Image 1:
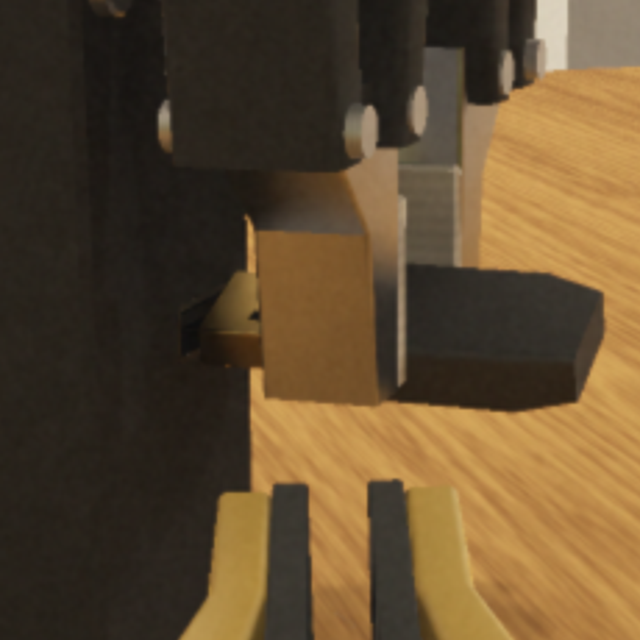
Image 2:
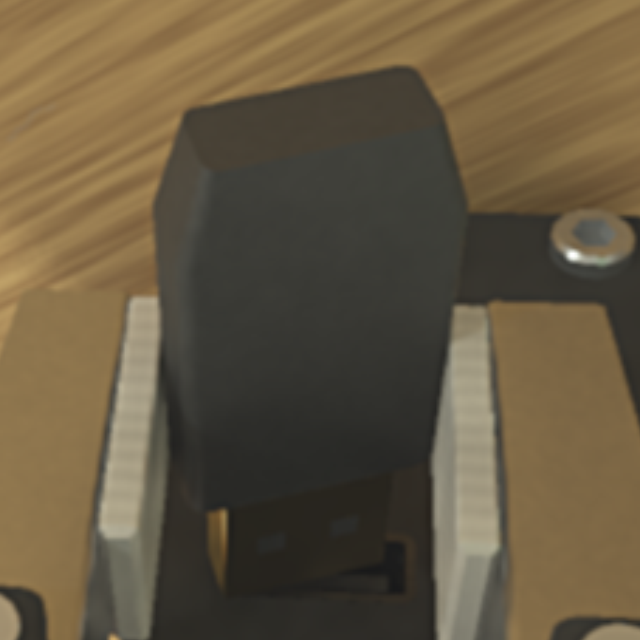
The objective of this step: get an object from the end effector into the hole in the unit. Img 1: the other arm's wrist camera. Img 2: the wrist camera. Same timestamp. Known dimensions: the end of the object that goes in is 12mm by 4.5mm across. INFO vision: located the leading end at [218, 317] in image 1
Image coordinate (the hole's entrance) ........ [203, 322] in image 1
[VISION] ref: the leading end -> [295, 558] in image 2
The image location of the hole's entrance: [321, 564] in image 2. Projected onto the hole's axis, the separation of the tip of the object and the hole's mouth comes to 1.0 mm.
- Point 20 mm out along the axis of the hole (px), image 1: [385, 334]
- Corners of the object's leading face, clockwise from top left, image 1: [235, 269], [240, 305], [201, 365], [195, 328]
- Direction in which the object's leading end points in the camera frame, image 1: [-0.94, -0.10, 0.33]
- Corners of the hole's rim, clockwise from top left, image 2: [239, 534], [406, 542], [406, 595], [236, 587]
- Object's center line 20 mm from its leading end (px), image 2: [302, 370]
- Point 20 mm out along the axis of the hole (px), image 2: [333, 382]
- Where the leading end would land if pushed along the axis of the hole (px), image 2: [295, 566]
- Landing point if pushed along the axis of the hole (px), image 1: [209, 316]

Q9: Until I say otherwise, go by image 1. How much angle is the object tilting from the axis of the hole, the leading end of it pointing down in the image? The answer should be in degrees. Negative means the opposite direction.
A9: -1

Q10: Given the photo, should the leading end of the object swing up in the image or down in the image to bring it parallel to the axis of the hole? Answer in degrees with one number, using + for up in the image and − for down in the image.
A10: -1

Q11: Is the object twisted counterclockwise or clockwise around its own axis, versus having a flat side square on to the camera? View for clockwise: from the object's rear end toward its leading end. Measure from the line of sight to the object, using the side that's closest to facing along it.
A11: Counterclockwise

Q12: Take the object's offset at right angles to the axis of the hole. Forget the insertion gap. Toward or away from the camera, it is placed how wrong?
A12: Too far away from the camera

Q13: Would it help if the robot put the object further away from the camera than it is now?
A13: No

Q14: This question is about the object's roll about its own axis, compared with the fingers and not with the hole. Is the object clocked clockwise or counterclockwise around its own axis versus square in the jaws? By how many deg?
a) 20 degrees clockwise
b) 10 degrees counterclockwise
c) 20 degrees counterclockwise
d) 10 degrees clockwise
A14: c

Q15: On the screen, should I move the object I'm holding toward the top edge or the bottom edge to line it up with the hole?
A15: bottom

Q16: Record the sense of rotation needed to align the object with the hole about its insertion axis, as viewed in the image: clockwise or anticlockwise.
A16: clockwise

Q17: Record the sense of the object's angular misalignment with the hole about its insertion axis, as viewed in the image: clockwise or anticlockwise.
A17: anticlockwise
